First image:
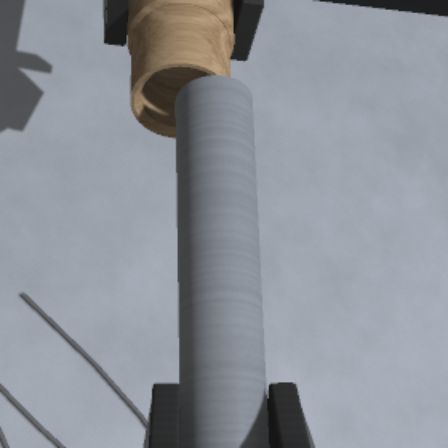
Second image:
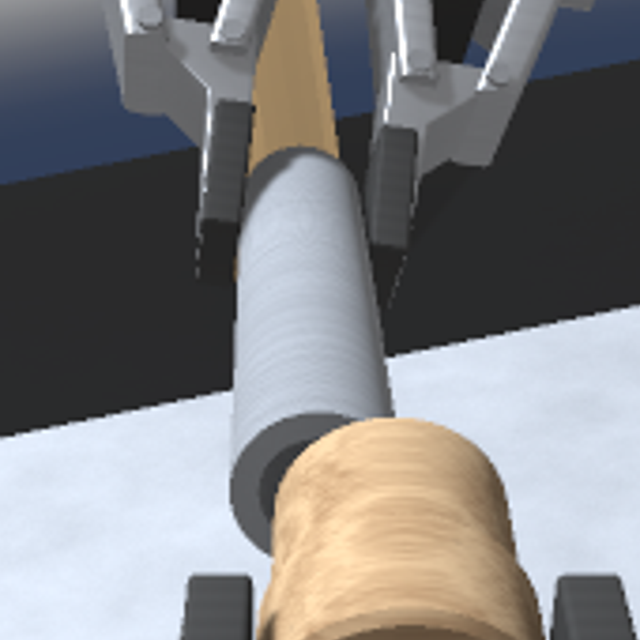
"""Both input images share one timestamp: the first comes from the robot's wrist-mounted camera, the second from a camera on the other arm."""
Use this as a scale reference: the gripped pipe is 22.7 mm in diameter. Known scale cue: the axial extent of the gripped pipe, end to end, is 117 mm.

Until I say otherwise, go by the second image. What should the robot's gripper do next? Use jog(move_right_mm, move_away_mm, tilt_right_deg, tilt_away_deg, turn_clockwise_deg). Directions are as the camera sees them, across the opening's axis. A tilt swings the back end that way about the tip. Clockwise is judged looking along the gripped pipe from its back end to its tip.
jog(9.3, 3.6, 2, -5, 0)
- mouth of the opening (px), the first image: x=180, y=103
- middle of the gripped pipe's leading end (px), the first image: x=213, y=102
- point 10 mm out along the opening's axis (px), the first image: x=180, y=130
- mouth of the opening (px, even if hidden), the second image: x=390, y=518
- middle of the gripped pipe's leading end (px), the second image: x=317, y=492
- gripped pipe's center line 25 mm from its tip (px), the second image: x=312, y=408
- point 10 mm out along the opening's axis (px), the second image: x=388, y=476
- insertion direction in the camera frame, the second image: [0.00, 0.61, -0.79]
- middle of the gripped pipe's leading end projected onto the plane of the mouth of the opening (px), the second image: x=317, y=497
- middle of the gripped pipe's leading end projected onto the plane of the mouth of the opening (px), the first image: x=213, y=99
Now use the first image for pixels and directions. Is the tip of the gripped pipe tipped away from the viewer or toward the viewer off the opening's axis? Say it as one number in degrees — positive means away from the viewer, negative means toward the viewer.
-5
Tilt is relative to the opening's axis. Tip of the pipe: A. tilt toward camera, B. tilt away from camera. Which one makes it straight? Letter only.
B
